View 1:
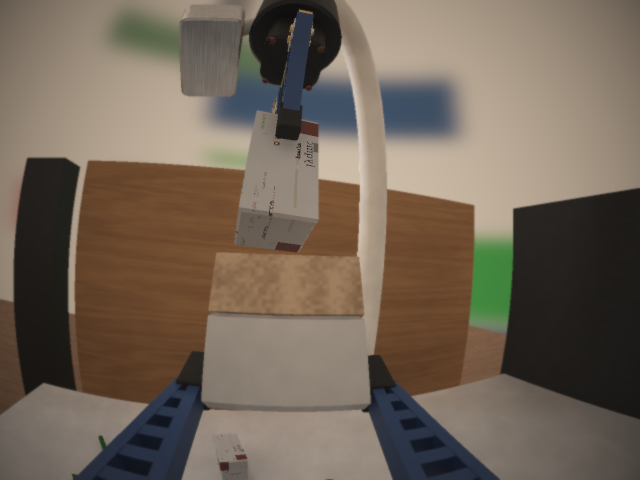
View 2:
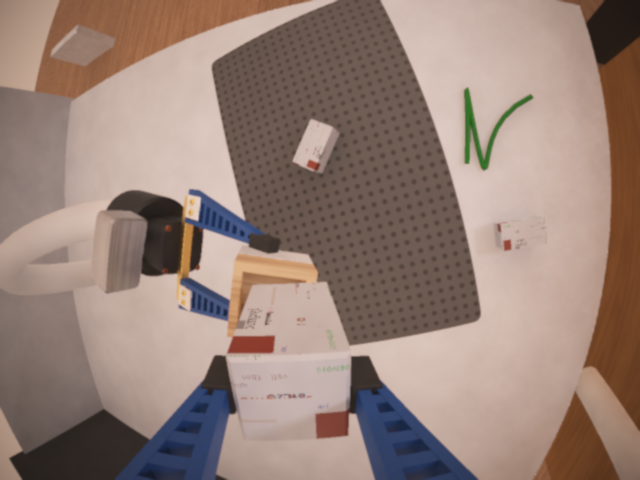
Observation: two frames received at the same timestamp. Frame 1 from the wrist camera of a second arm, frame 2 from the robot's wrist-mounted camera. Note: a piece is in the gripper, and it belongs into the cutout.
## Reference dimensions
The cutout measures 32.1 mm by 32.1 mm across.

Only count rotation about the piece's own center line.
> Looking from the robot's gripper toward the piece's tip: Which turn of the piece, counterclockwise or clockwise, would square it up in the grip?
Clockwise
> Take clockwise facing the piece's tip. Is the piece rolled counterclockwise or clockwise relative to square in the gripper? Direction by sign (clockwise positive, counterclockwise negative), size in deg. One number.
3
